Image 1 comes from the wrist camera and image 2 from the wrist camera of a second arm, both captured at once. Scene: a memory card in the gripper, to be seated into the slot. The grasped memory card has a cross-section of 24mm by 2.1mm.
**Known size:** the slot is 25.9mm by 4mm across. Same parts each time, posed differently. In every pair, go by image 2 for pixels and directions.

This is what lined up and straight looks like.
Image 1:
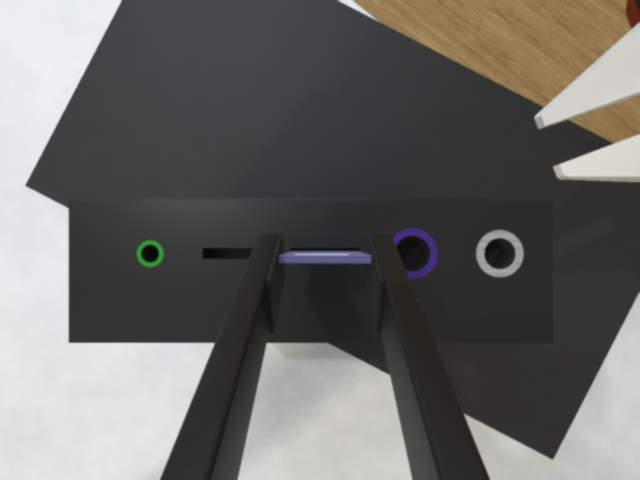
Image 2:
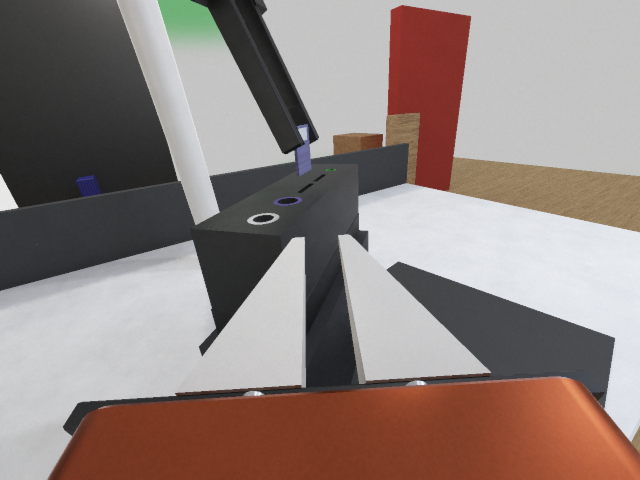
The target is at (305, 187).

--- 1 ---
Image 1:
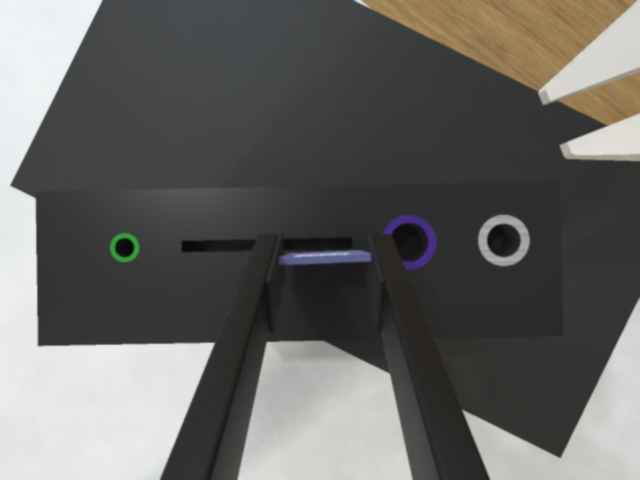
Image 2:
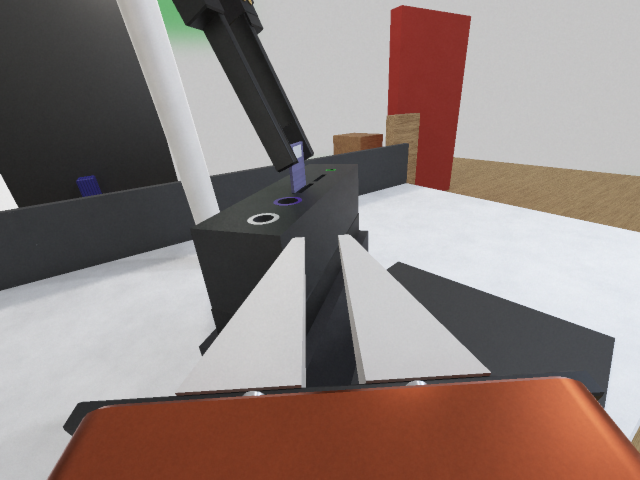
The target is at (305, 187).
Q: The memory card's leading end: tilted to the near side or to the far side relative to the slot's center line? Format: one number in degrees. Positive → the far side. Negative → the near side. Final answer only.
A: 0
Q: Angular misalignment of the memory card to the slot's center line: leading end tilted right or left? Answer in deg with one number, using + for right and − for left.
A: 0
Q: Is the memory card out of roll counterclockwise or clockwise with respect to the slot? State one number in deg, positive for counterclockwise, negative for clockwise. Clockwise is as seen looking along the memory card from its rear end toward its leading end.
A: 1
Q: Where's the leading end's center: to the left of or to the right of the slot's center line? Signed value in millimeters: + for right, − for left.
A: -4.9
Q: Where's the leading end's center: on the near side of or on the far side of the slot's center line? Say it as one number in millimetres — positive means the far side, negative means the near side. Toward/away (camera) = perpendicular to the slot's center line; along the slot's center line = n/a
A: -1.8
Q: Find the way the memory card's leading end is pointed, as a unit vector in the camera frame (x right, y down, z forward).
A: [0.07, 0.91, 0.42]

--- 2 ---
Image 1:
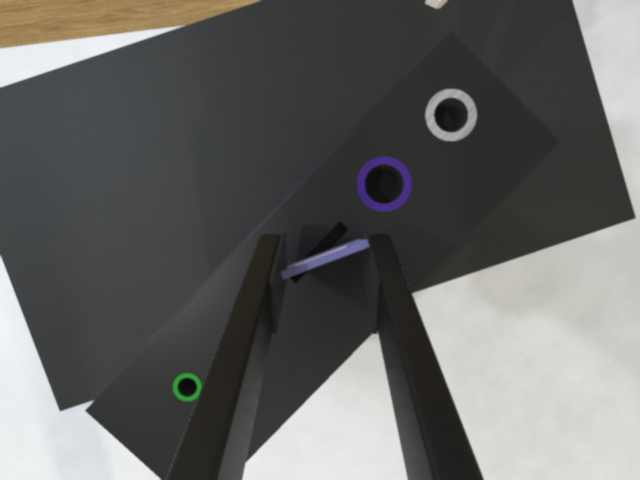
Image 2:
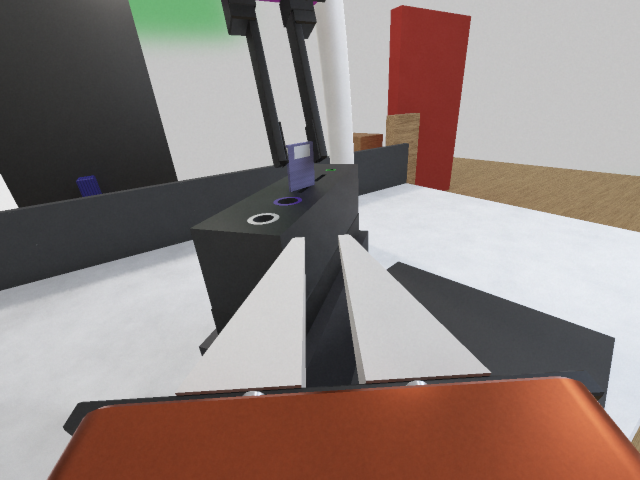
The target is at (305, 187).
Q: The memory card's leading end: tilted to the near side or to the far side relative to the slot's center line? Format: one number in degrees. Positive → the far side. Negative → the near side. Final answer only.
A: 2
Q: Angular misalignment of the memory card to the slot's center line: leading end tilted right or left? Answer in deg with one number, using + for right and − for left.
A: -2
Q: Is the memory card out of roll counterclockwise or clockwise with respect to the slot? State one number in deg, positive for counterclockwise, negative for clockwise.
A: -25
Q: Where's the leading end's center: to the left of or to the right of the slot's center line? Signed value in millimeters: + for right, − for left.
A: -2.5
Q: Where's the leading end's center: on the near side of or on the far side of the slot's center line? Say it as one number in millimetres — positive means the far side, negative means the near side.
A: -0.2
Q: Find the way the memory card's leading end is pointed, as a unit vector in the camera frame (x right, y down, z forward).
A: [0.03, 0.89, 0.45]

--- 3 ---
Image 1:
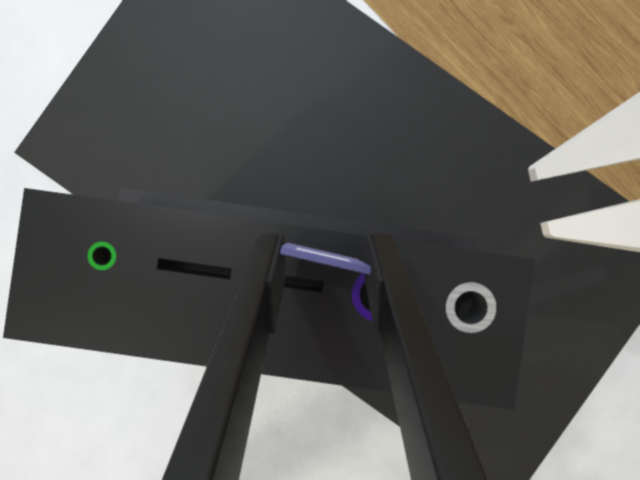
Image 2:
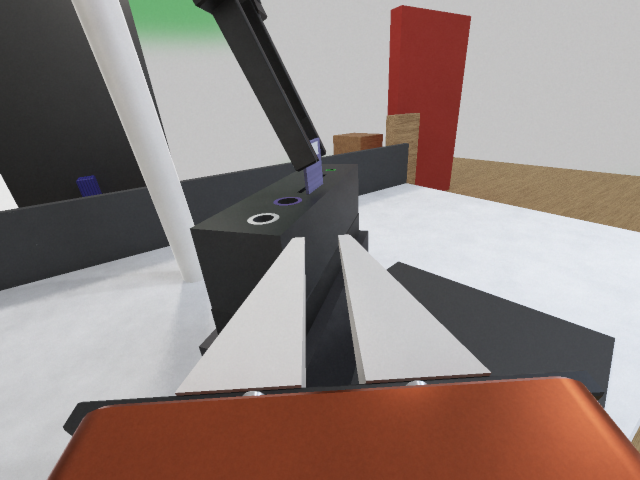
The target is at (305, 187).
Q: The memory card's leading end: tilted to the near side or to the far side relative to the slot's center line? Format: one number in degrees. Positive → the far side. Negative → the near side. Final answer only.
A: 3
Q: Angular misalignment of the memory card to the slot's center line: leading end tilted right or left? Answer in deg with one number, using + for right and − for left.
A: 2
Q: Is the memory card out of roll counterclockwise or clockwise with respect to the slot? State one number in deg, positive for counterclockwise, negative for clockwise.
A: -5
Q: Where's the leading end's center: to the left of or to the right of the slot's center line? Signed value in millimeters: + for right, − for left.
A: 6.7
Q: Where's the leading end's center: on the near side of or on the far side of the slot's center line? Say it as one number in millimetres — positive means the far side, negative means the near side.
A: -14.2
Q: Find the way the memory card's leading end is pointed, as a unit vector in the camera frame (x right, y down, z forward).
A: [0.09, 0.88, 0.46]

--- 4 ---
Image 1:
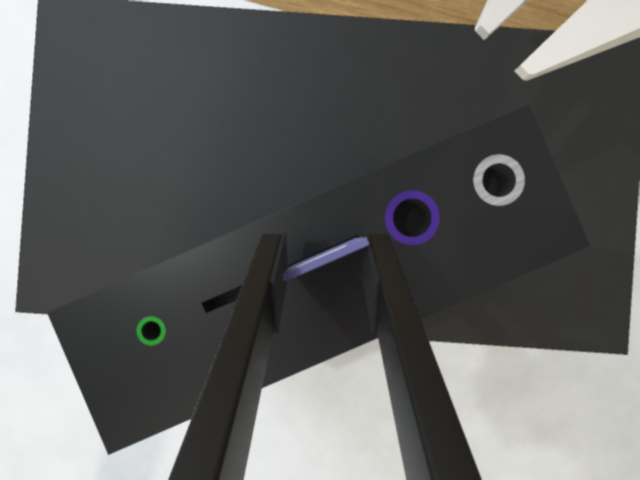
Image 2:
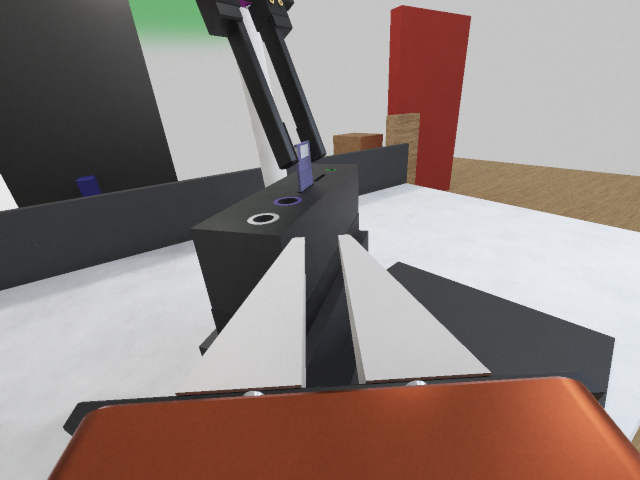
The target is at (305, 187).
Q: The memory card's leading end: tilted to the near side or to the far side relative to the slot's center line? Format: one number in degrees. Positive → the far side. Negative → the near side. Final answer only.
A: 0
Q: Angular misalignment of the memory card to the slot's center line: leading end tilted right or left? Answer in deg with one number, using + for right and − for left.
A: 0
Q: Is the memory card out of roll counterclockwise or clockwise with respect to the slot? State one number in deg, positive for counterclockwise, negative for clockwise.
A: 0
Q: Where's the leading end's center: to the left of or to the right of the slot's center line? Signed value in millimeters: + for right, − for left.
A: 0.3
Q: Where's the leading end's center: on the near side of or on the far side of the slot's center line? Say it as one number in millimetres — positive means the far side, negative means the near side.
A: -0.1
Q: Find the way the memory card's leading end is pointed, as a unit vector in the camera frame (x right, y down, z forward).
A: [0.07, 0.91, 0.42]
